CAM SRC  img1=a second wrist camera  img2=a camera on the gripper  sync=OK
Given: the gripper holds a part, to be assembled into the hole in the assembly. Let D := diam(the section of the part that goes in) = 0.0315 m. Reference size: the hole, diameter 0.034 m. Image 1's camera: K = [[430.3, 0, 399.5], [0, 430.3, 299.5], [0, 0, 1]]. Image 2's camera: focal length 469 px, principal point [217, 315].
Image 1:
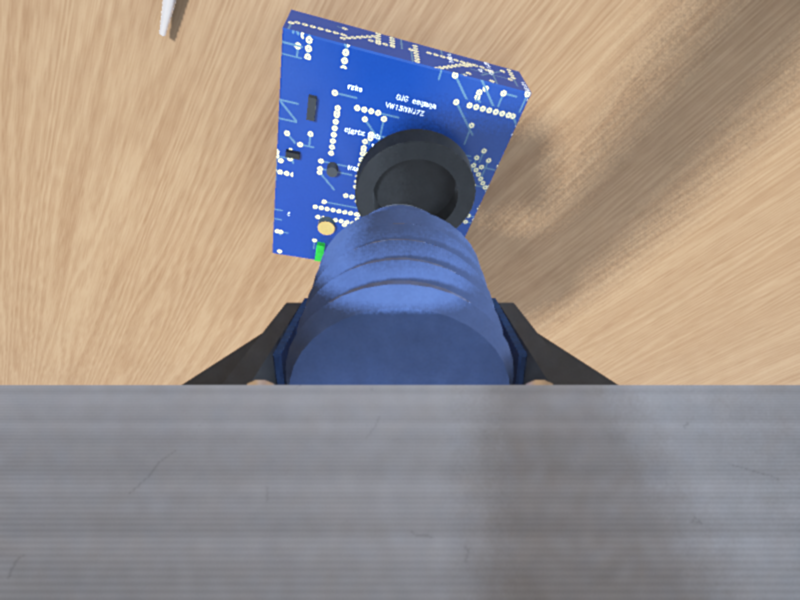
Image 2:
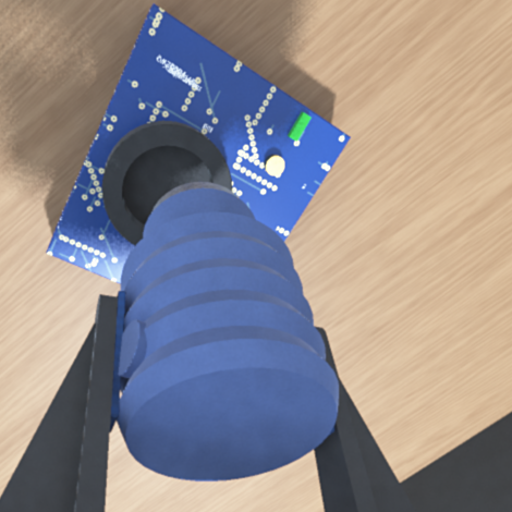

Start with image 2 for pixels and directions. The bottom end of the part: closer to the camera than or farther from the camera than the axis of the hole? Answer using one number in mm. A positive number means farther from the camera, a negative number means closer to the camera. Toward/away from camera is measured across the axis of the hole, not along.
4.3
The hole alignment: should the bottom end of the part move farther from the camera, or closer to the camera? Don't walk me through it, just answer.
closer
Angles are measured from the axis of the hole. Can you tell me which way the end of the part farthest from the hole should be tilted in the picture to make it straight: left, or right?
Right
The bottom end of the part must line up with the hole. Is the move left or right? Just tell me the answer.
left
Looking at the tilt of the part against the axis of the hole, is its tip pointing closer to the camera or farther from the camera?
closer
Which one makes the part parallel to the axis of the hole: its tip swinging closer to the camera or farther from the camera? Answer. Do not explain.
farther
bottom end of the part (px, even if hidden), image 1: [399, 246]
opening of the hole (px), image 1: [415, 198]
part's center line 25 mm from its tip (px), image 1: [399, 280]
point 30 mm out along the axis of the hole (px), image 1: [420, 247]
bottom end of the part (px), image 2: [198, 223]
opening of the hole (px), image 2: [168, 194]
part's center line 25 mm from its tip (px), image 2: [207, 275]
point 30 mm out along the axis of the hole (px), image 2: [177, 219]
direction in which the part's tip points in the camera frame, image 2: [-0.12, -0.71, 0.69]
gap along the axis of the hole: 29.1 mm
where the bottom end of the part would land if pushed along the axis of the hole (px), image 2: [187, 199]
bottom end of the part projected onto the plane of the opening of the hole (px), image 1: [397, 198]
